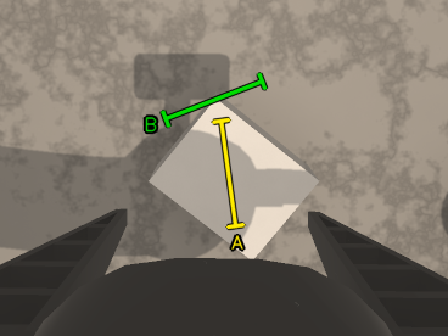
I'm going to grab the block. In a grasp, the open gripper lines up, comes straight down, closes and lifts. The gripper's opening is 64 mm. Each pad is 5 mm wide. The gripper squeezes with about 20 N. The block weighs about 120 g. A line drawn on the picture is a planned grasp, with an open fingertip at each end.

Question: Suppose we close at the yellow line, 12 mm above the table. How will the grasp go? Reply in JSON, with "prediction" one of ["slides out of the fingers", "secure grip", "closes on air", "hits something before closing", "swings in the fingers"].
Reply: {"prediction": "hits something before closing"}
